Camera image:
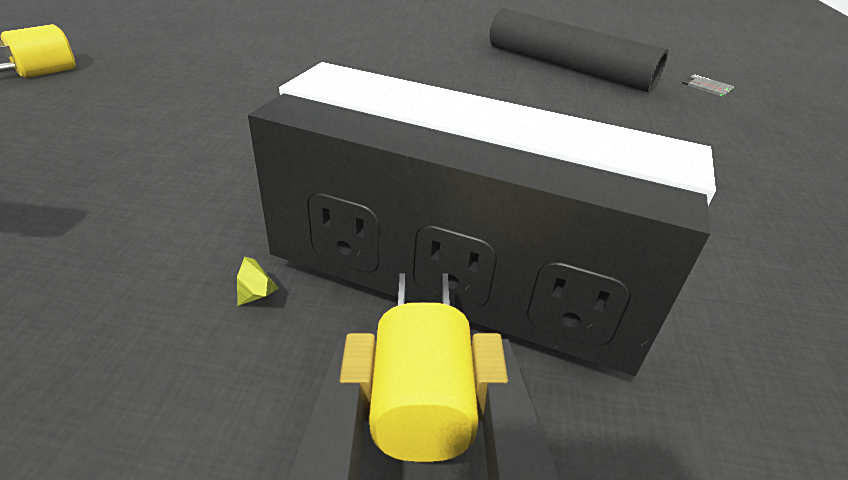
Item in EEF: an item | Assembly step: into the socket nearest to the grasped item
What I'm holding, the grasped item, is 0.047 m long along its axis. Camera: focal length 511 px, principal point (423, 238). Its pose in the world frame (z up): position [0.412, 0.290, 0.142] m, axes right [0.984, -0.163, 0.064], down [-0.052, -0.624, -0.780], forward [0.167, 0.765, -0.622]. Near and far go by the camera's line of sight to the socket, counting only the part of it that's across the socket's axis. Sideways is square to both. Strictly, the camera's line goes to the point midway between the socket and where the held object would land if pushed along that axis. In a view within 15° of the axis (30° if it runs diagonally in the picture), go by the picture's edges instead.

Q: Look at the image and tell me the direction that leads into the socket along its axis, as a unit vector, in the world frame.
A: [0.52, 0.86, 0.00]
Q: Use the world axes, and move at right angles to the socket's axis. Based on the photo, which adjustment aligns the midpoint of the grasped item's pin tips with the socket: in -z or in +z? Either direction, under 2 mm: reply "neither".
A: neither
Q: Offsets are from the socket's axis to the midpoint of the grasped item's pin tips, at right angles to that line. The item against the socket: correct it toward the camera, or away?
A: toward the camera
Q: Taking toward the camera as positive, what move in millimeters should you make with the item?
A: 2.3 mm
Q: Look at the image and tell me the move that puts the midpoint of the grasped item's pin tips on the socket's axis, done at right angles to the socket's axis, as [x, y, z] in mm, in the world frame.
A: [3.9, -2.4, 1.0]
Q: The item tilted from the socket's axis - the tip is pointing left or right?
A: Left
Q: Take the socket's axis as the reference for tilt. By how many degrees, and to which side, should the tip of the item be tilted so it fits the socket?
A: 21° to the right
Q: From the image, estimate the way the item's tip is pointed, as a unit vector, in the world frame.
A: [0.16, 0.99, -0.01]
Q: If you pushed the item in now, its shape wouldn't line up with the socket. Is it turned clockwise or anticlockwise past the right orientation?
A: It's turned anticlockwise past it.
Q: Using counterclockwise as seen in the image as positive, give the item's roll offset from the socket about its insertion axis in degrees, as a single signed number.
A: 4
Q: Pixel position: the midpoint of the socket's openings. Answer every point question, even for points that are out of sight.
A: (452, 268)
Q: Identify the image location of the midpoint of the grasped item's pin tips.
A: (423, 292)
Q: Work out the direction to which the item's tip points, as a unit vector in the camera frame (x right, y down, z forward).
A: [0.00, -0.62, 0.79]
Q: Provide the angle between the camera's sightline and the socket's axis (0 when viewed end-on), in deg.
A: 43 deg
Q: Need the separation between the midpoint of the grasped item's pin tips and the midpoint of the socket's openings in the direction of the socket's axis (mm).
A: 13.3 mm
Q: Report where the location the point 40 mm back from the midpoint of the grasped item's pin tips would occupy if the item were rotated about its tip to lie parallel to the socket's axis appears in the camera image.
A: (364, 395)
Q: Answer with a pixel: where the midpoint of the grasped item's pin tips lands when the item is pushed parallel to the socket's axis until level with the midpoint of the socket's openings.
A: (438, 266)
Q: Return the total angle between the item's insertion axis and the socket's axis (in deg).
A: 22 deg
